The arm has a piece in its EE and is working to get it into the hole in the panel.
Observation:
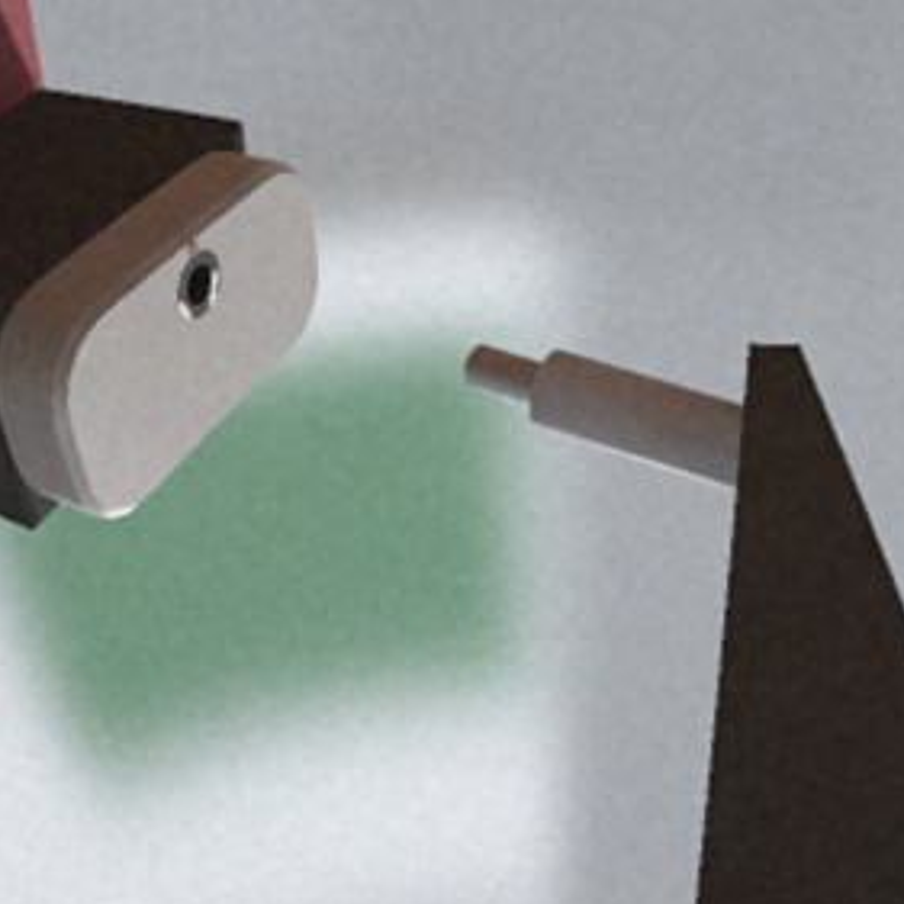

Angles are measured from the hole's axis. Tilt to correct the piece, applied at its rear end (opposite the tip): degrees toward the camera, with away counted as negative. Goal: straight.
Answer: -6°
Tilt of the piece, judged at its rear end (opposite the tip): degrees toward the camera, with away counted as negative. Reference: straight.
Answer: 6°
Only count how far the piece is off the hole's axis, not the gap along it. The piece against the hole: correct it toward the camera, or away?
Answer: away
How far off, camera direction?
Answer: 2.0 mm too close to the camera.
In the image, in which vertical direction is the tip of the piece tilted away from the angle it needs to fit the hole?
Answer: Up
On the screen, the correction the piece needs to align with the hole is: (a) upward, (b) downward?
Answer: (a) upward
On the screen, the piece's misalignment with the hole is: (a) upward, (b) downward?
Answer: (b) downward
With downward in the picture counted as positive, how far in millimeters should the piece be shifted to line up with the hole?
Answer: -1.1 mm
